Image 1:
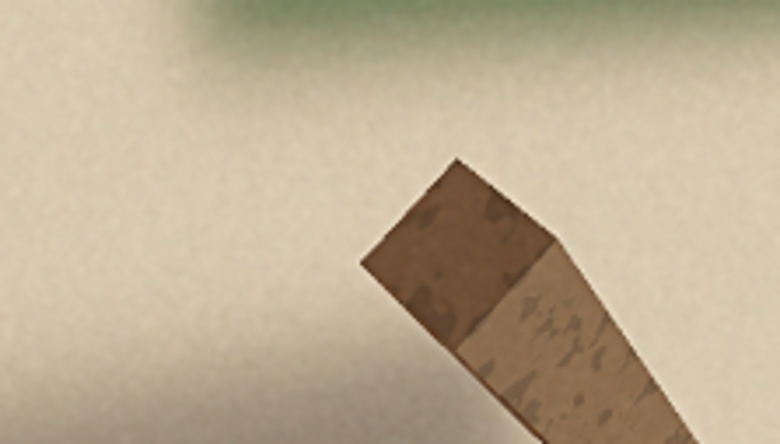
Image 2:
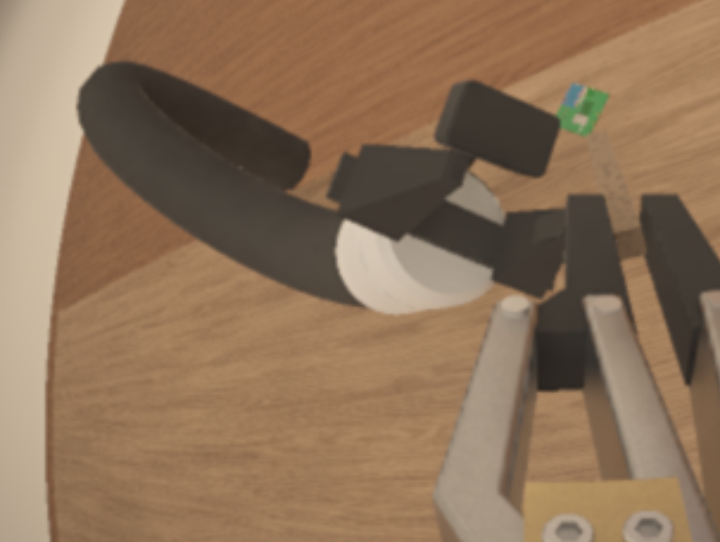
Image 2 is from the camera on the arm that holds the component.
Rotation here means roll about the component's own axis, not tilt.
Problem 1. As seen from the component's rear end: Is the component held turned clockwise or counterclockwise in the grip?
counterclockwise
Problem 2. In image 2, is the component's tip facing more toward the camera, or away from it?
away
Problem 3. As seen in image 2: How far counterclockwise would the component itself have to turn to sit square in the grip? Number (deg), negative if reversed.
-16
